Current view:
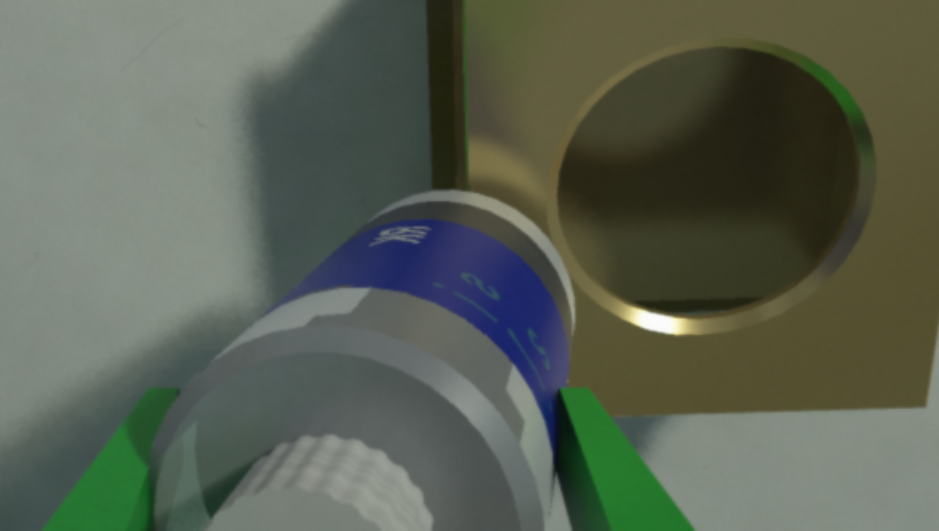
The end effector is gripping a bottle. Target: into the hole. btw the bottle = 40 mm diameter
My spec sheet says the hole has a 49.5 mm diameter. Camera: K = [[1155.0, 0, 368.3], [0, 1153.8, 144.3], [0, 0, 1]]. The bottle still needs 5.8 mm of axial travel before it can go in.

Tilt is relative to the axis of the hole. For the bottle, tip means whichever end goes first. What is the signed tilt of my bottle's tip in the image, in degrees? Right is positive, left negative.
5°
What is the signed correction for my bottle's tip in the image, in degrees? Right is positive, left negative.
-5°
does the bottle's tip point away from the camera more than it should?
yes
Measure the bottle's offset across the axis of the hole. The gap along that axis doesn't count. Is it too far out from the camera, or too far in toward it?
Too far out from the camera, 3.5 mm.
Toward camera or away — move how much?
3.5 mm toward the camera.
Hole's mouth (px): (709, 193)
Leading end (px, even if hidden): (453, 307)
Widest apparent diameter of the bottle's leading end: 218 px
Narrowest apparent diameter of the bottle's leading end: 206 px
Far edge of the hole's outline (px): (742, 317)
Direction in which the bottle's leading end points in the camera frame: [0.21, -0.12, 0.97]
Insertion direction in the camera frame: [0.02, -0.38, 0.92]
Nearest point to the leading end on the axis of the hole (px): (718, 209)
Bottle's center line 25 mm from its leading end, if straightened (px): (461, 394)
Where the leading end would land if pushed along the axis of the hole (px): (451, 289)
